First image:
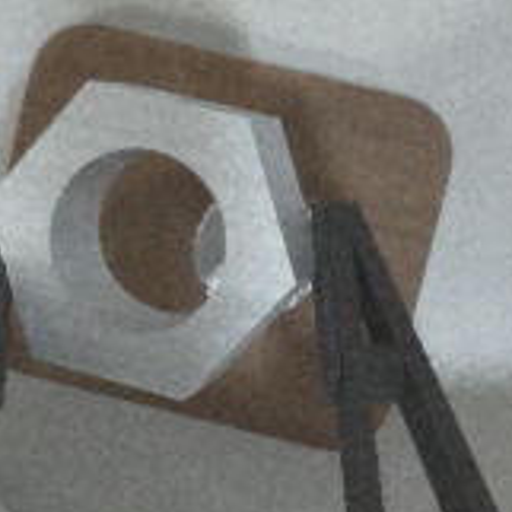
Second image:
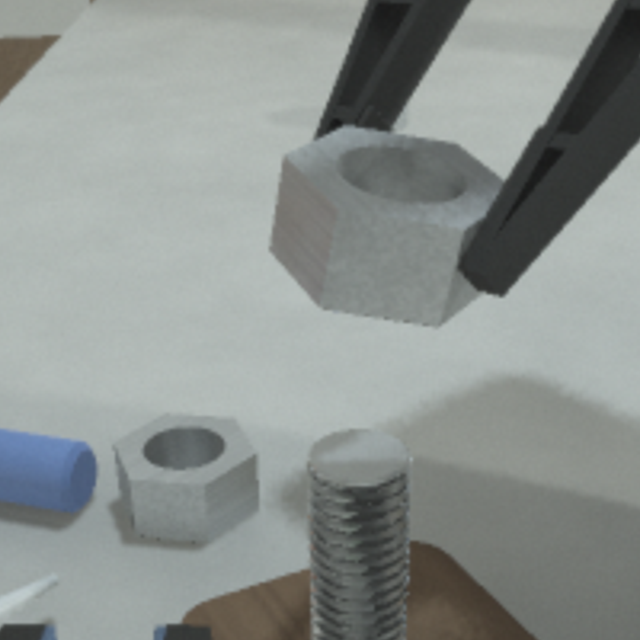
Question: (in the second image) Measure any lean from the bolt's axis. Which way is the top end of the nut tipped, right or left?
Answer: It's tipped right.

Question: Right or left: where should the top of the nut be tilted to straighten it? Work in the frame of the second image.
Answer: left

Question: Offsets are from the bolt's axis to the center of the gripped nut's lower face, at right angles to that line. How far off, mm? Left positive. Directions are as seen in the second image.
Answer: -2.8 mm

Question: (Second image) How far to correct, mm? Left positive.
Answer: 2.8 mm

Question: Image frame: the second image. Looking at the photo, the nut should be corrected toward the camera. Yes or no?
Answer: No

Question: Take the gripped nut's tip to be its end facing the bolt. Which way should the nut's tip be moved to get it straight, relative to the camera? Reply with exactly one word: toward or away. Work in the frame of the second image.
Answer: toward

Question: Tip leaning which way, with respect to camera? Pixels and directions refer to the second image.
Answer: Away from the camera.

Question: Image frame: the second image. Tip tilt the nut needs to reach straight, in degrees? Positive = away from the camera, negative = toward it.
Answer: -5°
